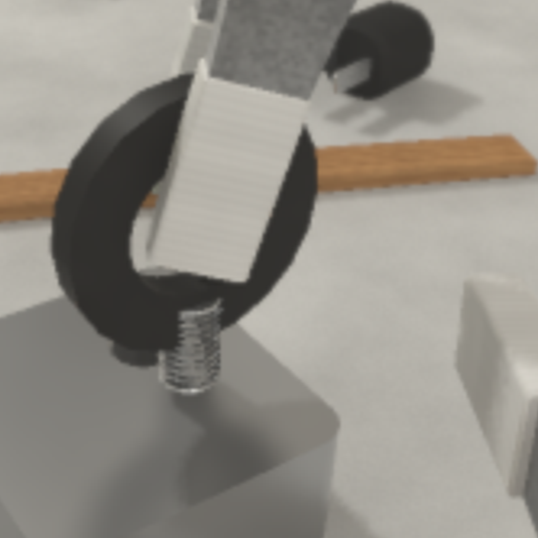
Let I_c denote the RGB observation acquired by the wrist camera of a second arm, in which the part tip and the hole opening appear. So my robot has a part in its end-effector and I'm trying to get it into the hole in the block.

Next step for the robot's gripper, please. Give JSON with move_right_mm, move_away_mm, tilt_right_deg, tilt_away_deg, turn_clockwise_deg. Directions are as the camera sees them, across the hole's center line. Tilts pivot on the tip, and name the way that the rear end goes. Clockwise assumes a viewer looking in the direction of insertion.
{"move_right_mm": -7.2, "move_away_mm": 11.5, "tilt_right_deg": 0, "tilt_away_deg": 0, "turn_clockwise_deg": 0}
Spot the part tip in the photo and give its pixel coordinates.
(188, 375)
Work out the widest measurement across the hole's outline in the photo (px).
65 px
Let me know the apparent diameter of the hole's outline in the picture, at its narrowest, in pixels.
40 px
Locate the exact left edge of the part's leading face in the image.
(158, 375)
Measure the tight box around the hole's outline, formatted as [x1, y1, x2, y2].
[112, 323, 177, 364]
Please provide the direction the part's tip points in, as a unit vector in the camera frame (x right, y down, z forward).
[-0.03, 0.83, 0.55]
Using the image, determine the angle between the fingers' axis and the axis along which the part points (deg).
15 degrees
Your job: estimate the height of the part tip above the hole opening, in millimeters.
3 mm
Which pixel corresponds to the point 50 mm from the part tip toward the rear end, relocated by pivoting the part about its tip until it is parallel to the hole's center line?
(192, 84)
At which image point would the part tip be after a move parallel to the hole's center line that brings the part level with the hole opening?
(188, 387)
